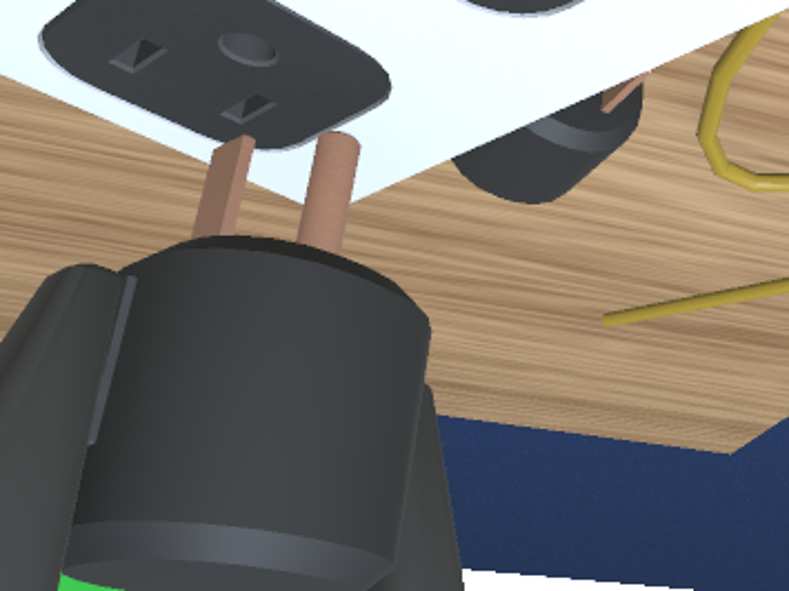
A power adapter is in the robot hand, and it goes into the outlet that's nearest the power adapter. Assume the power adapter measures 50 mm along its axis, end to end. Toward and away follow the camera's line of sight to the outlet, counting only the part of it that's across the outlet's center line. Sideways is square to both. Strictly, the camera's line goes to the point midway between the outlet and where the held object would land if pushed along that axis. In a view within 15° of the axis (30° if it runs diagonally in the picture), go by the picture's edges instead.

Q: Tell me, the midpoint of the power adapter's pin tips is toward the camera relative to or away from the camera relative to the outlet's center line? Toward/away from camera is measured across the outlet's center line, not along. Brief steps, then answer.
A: Tip at (309, 153), outlet at (219, 68)
Gap along the axis ≈ 3.0 mm
Pushed straight in, it lands at (314, 131)
Its miss has a component of 37.5 px away from the camera
Scale that way ≈ 4.3 px/mm
Offset = 37.5 / 4.3 = 8.7 mm
Answer: Away
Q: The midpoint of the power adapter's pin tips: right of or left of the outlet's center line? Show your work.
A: Tip at (309, 153), outlet at (219, 68)
Gap along the axis ≈ 3.0 mm
Pushed straight in, it lands at (314, 131)
Its miss has a component of 106.3 px right
Scale that way ≈ 9.68 px/mm
Offset = 106.3 / 9.68 = 11.0 mm
Answer: Right
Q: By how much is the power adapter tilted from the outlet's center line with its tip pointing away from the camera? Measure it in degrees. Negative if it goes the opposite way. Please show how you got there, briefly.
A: Tip at (309, 153)
30 mm back along its center line: (257, 396)
If it were straight, that would be at (257, 396)
The difference has a component of 0.0 px away from the camera
At about 2.67 px/mm, that's 0.0 / 2.67 = 0.0 mm
Its back end leans asin(0.0 / 30) = 0° that way
Answer: 0
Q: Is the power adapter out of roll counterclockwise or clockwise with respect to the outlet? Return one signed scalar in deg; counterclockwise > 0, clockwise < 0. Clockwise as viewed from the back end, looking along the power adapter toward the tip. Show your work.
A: Across its tip, its midline runs from (254, 126) to (359, 178)
Matched to the outlet, that would run from (253, 127) to (361, 177)
So it's rolled about 2° clockwise
Answer: -2
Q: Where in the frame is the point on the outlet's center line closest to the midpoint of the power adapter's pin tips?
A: (213, 91)
